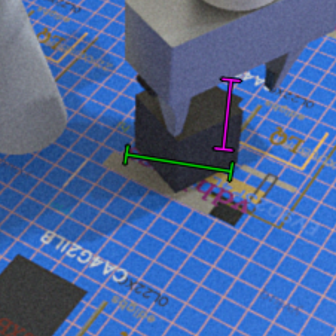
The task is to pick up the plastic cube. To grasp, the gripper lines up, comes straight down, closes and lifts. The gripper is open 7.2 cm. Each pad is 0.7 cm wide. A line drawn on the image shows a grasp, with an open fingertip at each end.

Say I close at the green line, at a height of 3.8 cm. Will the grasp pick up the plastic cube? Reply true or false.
false
